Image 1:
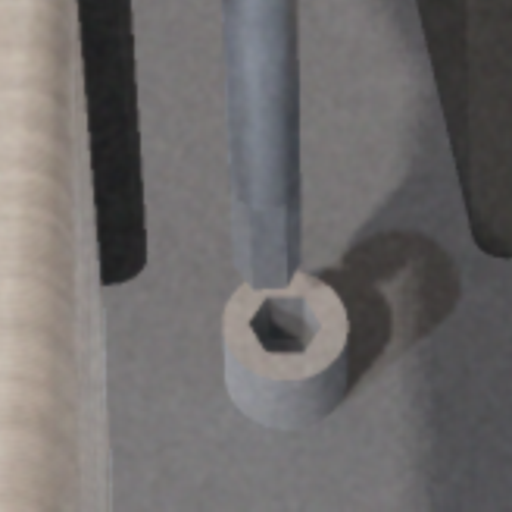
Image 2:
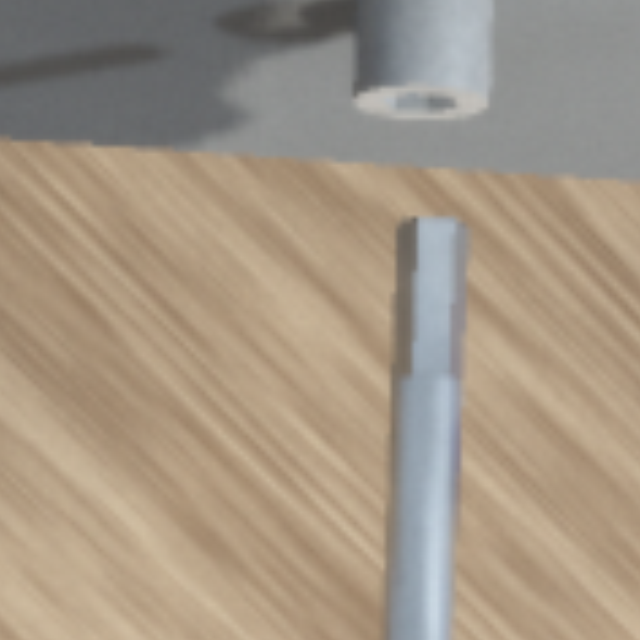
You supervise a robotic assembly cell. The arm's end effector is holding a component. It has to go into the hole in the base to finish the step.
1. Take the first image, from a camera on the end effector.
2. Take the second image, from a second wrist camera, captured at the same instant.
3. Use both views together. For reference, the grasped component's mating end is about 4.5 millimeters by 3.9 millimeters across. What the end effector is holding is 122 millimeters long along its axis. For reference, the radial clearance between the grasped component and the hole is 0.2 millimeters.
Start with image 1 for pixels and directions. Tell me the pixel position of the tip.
[267, 265]

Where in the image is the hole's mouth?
[285, 324]

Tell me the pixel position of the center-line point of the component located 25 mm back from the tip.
[260, 37]

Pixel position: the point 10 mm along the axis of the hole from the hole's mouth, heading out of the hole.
[283, 243]

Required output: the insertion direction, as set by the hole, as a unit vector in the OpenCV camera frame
[0.08, 0.71, 0.70]

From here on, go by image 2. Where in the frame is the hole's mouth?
[420, 102]

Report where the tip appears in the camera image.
[433, 222]

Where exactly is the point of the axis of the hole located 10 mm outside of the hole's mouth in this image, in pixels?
[414, 262]

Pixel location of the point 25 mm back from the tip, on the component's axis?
[417, 618]

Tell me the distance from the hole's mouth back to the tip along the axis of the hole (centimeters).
0.7 cm

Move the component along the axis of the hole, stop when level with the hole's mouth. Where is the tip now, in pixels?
[437, 103]

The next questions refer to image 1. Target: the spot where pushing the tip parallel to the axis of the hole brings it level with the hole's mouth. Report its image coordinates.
[269, 325]

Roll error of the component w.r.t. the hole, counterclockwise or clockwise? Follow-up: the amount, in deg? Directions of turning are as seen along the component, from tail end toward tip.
Counterclockwise, 7°

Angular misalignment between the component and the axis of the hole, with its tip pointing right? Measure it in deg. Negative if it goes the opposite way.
0

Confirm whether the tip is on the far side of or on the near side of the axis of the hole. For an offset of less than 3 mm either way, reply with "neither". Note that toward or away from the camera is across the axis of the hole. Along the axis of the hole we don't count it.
neither
